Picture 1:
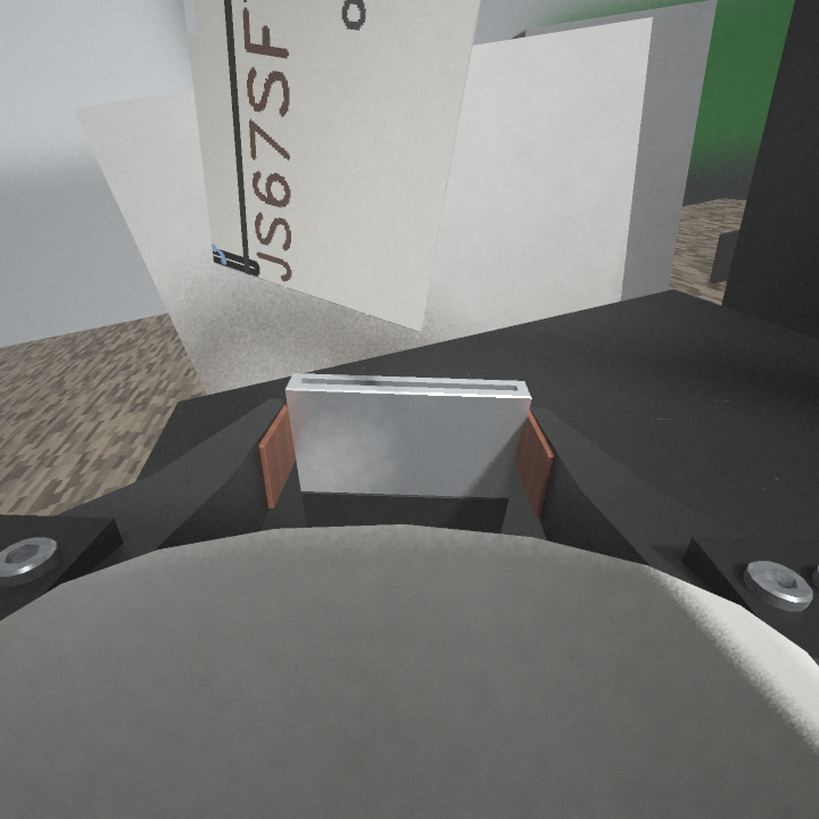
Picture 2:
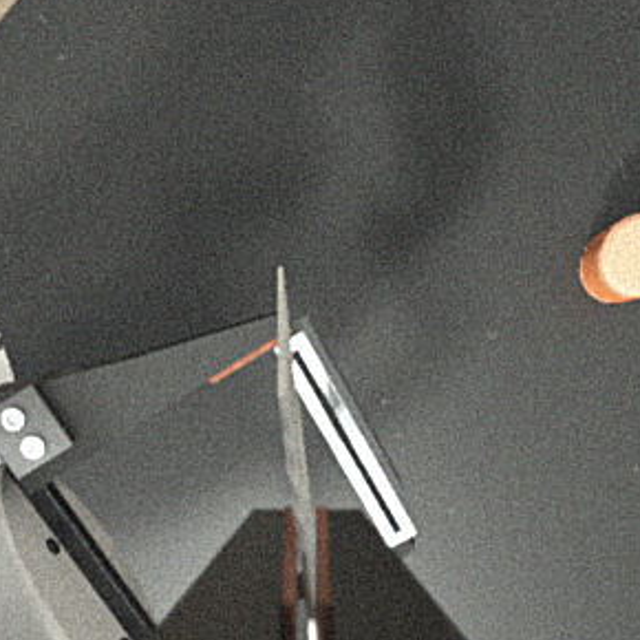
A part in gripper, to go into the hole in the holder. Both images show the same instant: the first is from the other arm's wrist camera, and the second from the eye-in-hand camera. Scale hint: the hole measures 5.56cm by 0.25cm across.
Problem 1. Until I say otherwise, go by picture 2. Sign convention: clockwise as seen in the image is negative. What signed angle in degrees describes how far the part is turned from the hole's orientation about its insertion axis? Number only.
-24

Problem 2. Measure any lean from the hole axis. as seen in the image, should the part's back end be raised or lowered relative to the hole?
it should be raised.

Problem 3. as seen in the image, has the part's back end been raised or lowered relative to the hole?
it's been lowered.

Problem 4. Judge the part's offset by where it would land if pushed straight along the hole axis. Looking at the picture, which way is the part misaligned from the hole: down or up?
Up

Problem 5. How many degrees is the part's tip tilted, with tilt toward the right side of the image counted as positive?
-3°

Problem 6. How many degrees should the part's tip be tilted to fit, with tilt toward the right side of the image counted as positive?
3°

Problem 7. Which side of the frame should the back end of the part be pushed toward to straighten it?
Left

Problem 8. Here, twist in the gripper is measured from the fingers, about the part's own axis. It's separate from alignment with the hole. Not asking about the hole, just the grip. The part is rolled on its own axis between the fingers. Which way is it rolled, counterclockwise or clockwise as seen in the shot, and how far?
Counterclockwise, 6°

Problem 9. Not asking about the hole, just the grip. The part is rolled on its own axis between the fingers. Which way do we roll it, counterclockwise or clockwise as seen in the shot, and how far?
Clockwise, 6°

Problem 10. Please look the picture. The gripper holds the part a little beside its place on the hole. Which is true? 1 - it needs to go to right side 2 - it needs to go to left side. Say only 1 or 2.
1

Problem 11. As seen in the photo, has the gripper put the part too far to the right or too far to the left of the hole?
It has put it too far to the left.
